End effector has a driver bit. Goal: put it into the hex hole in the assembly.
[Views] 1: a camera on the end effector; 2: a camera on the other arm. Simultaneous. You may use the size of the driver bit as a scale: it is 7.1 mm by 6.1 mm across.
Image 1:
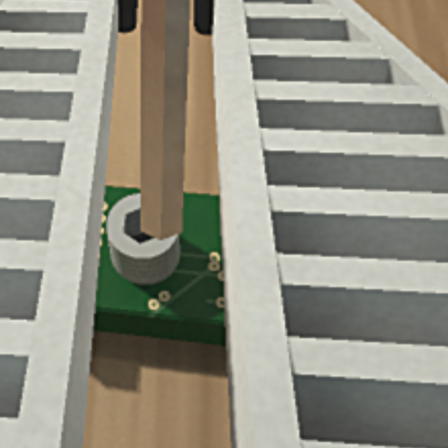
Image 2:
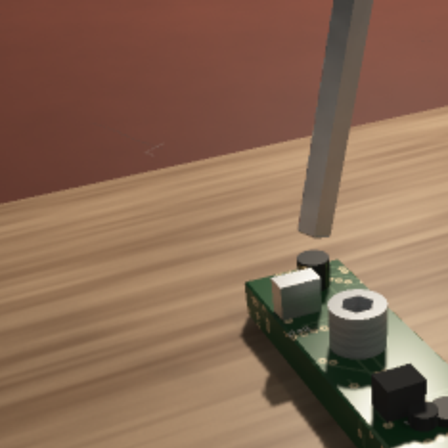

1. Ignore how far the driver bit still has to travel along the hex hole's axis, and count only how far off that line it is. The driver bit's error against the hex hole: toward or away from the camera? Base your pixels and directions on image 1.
Toward
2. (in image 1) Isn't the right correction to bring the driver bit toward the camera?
No
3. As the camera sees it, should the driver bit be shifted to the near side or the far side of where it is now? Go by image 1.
the far side
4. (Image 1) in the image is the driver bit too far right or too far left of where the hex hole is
too far right
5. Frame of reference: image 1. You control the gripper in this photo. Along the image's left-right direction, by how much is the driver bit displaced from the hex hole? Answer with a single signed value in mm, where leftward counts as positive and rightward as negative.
-3 mm
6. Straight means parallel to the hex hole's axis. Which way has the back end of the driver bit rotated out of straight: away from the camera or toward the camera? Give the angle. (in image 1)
Away from the camera, 12°
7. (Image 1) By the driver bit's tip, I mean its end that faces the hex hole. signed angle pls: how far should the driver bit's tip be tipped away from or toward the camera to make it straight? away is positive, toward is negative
+12°
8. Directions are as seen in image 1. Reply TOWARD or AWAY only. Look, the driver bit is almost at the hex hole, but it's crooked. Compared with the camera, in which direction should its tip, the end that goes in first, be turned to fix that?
AWAY
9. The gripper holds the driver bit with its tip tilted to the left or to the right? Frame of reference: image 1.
The tip is tilted to the left.
